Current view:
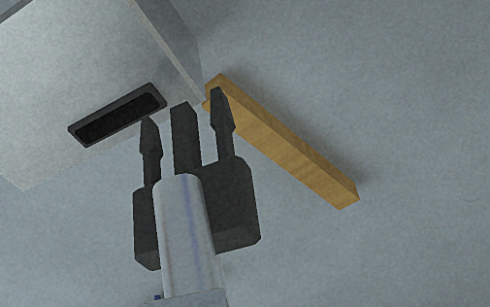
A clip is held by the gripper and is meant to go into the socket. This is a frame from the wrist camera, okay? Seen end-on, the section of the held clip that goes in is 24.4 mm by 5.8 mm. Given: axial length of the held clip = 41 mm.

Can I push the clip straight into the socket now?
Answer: Not yet. Tilt the clip's back end 6° toward the viewer, pivoting on its tip. Move the clip 18 mm to the left and 8 mm away from the viewer. Then guide it straight in.

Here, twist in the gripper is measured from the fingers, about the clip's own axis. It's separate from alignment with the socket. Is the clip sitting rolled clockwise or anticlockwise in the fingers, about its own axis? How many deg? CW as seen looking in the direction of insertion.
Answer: 14° anticlockwise

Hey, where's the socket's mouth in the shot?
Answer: [116, 119]

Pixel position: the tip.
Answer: [183, 109]

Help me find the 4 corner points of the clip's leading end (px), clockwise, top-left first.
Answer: [140, 119], [218, 85], [228, 99], [151, 130]

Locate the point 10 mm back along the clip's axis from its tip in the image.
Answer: [185, 140]

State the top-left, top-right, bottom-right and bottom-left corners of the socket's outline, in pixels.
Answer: [72, 131], [149, 90], [162, 106], [86, 145]

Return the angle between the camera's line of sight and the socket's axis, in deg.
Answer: 44

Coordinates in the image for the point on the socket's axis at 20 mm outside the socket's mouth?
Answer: [118, 173]

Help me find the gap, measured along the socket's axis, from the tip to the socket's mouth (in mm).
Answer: 7

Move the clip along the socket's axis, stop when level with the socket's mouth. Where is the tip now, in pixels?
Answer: [180, 91]
